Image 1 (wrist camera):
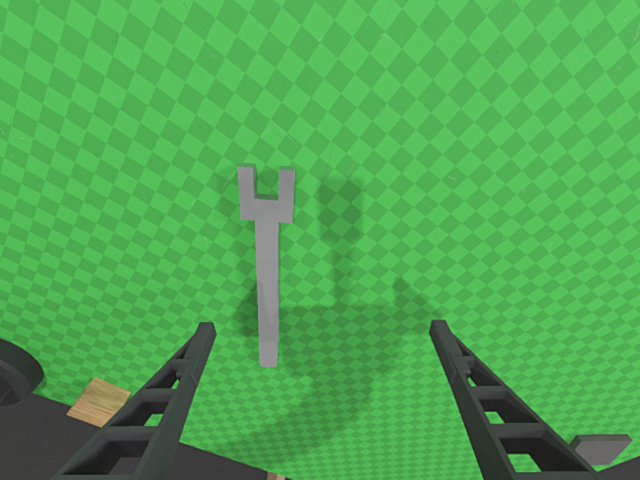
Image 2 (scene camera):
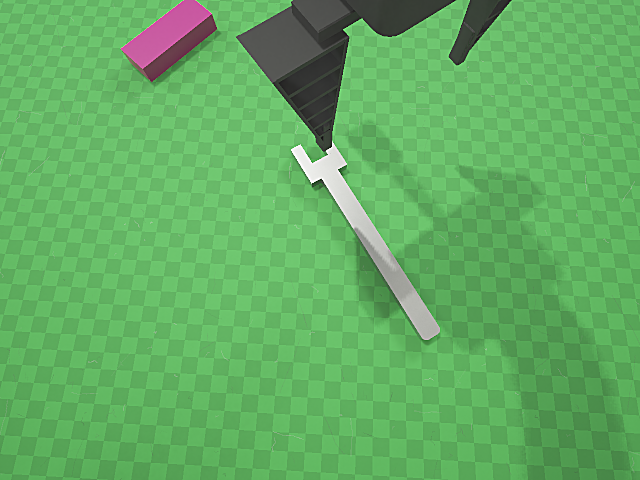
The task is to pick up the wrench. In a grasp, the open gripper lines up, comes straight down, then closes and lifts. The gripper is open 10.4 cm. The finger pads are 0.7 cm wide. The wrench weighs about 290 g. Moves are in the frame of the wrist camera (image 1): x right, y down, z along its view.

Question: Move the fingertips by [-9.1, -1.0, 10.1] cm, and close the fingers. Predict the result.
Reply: A finger hits the wrench on the way in.

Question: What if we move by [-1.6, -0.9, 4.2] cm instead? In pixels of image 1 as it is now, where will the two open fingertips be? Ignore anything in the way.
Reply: [212, 294] and [378, 292]

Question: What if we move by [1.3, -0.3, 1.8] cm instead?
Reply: [251, 312] and [441, 310]

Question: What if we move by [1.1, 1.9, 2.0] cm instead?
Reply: [248, 351] and [436, 349]

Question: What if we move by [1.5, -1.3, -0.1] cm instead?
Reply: [246, 303] and [462, 300]
